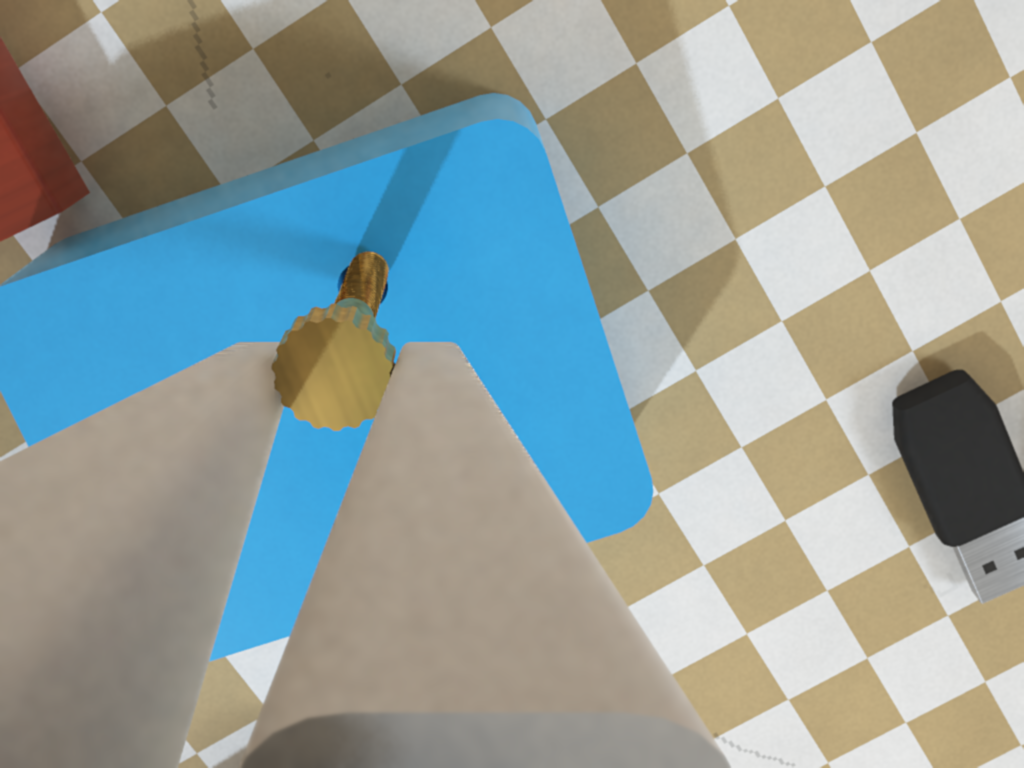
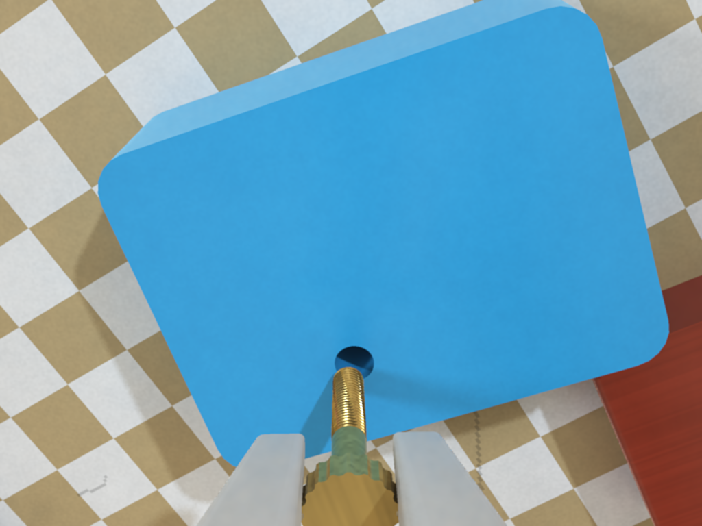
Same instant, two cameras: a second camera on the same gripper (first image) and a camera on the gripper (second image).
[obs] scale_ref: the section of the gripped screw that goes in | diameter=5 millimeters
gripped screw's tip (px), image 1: (369, 269)
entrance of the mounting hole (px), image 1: (362, 286)
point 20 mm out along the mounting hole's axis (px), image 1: (348, 333)
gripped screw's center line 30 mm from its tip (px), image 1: (339, 356)
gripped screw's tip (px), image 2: (348, 380)
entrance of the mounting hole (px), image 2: (354, 363)
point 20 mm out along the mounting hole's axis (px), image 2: (351, 434)
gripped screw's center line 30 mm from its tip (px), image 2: (349, 489)
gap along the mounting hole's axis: 1.1 mm
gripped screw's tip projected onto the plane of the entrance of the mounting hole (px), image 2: (348, 376)
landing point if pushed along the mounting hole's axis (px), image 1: (369, 267)

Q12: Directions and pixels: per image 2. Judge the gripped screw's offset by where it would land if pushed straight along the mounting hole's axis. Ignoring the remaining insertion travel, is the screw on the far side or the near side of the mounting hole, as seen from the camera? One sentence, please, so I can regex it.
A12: It is on the far side.

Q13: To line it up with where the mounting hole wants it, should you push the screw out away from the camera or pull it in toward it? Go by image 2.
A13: Pull in

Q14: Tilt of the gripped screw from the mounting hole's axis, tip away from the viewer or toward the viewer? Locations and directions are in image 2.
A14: away

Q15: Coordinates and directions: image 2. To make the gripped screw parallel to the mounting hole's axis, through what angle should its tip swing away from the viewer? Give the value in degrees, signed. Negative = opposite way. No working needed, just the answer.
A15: -3.0

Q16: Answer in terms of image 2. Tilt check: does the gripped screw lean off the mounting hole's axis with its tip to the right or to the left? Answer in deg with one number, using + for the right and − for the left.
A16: -1.6
